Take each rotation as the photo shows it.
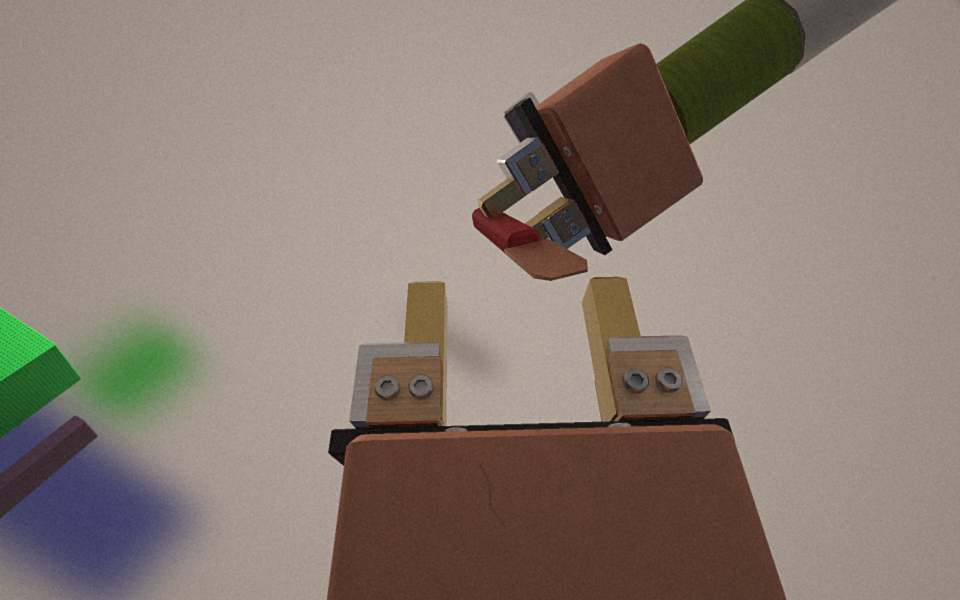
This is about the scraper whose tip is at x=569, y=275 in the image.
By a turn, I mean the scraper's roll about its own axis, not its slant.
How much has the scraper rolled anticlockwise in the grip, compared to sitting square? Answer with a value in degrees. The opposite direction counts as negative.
-23
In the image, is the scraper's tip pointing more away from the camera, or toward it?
toward
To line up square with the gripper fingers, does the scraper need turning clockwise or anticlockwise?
anticlockwise
